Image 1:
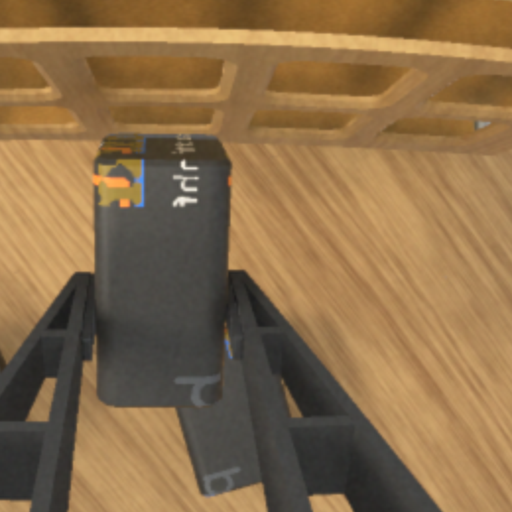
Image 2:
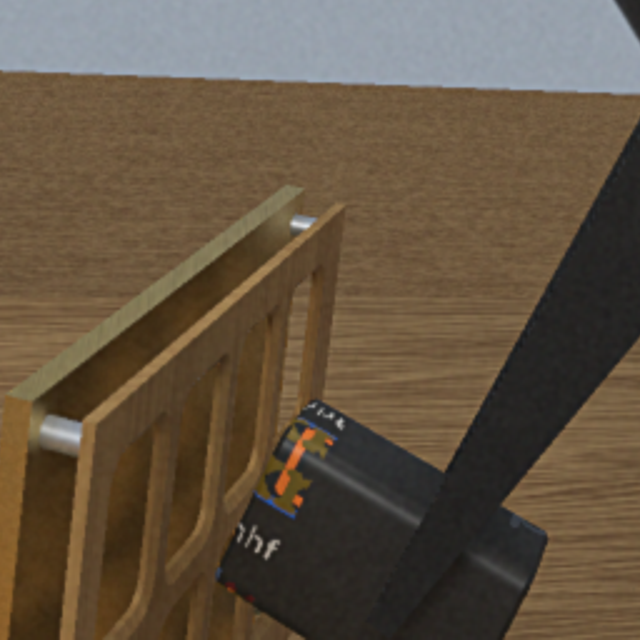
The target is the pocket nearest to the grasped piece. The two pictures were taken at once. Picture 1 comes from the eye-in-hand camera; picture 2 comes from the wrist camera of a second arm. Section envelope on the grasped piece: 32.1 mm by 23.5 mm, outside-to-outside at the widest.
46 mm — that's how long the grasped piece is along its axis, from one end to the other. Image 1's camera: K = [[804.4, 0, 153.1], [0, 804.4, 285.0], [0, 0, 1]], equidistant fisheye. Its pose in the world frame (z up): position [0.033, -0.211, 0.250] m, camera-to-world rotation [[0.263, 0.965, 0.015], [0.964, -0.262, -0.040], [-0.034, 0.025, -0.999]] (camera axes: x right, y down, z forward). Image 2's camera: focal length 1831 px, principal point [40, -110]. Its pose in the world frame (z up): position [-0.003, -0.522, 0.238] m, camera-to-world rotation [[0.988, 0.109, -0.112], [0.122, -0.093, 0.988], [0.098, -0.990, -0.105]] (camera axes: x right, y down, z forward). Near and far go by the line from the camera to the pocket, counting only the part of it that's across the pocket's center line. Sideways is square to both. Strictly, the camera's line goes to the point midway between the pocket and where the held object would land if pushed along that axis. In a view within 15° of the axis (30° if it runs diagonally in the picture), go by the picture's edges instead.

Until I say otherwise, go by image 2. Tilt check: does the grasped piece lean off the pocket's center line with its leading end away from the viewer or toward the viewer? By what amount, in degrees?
7 deg toward

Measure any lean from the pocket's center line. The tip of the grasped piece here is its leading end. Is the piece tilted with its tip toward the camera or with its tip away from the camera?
It's tilted 7° with its tip toward the camera.

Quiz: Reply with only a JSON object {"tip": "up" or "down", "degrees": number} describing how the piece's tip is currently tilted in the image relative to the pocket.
{"tip": "up", "degrees": 16}

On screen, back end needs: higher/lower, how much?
Higher, 16°

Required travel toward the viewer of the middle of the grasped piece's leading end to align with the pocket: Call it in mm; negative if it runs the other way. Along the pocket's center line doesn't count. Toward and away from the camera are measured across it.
1.7

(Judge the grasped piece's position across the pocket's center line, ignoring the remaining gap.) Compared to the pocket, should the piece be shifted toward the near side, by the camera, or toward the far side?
Toward the near side, 1.7 mm.

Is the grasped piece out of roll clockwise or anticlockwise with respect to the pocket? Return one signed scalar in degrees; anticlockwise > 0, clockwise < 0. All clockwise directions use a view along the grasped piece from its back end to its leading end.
-2
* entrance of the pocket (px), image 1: [155, 81]
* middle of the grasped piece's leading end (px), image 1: [162, 145]
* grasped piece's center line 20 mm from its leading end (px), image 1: [160, 249]
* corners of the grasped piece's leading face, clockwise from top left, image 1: [107, 133], [215, 134], [228, 160], [97, 159]
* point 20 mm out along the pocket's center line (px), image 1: [153, 189]
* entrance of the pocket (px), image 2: [198, 466]
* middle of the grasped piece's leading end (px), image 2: [263, 486]
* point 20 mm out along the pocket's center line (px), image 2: [307, 496]
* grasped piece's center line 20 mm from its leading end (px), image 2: [365, 548]
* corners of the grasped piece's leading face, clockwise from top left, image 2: [314, 396], [246, 537], [211, 581], [282, 432]
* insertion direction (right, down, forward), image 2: [-0.91, -0.13, 0.39]
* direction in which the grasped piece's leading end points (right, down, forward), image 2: [-0.84, -0.42, 0.34]
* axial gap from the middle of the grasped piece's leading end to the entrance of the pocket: 11.7 mm
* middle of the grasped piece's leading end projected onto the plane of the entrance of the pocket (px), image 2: [200, 469]
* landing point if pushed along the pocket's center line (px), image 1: [163, 83]
